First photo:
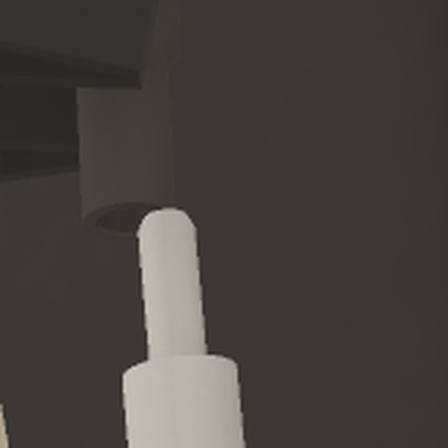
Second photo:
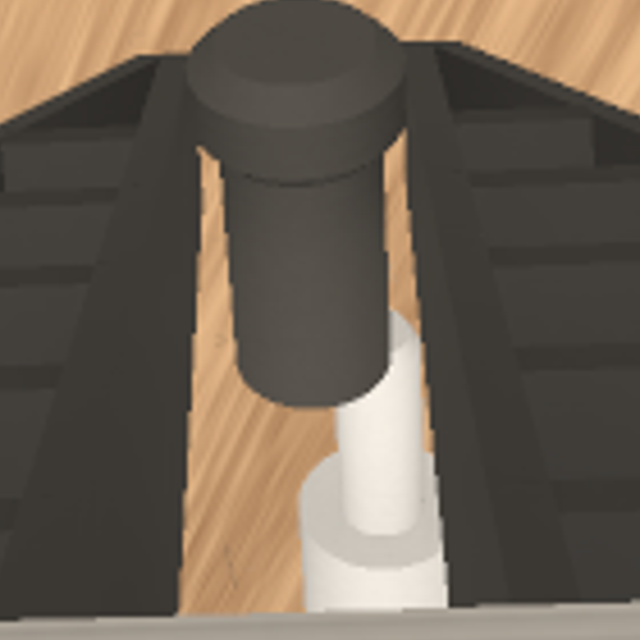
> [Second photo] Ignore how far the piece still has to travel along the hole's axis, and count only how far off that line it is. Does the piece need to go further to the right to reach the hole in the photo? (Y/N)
N
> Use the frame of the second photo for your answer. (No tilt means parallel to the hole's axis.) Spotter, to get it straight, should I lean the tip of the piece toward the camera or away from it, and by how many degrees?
Away from the camera, 2°
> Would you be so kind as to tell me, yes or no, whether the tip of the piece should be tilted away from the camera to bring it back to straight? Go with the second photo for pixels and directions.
Yes
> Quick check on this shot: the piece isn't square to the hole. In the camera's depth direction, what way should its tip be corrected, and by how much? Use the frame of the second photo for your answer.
Away from the camera, 2°
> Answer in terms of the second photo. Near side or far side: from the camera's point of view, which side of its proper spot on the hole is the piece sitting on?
Far side
